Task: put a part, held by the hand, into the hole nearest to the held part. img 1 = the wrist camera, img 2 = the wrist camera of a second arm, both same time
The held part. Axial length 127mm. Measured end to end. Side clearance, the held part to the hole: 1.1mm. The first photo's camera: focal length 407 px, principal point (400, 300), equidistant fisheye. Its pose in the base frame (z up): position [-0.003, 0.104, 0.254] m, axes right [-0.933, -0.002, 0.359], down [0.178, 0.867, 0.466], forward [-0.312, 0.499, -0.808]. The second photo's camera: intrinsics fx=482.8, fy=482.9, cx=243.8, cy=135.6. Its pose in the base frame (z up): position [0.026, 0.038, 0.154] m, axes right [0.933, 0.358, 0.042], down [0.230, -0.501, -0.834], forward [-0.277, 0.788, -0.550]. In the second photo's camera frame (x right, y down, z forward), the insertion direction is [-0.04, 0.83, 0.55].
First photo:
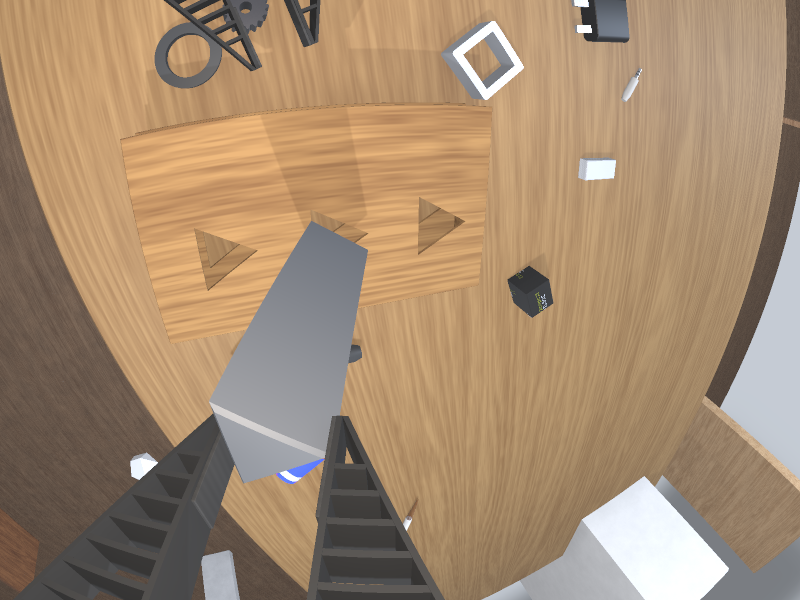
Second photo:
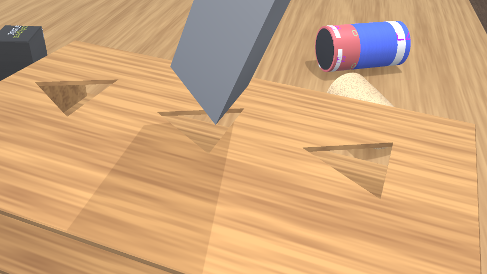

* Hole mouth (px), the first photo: (331, 238)
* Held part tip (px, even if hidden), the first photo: (332, 249)
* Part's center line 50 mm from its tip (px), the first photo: (313, 298)
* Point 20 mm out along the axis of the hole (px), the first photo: (340, 252)
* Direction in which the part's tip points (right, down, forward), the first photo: [0.00, -0.49, 0.87]
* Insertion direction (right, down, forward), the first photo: [-0.36, -0.47, 0.81]
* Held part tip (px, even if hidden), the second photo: (210, 93)
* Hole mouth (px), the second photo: (203, 123)
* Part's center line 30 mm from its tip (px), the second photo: (240, 26)
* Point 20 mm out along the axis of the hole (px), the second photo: (203, 76)
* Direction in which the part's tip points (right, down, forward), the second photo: [-0.37, 0.69, 0.62]
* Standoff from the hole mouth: 1.3 cm
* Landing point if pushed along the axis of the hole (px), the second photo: (210, 124)
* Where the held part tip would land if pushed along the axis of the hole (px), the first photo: (326, 240)

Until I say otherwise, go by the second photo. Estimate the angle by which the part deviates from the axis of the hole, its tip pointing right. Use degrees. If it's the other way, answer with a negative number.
-18.8

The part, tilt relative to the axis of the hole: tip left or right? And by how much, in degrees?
Left, 18.8°

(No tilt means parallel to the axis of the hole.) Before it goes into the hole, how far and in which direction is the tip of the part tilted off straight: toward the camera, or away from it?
9.7° away from the camera

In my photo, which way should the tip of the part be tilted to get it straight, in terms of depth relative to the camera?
Toward the camera

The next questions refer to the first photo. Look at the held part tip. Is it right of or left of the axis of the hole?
Left

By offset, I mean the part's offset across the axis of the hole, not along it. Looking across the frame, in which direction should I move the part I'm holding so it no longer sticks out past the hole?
To the right.
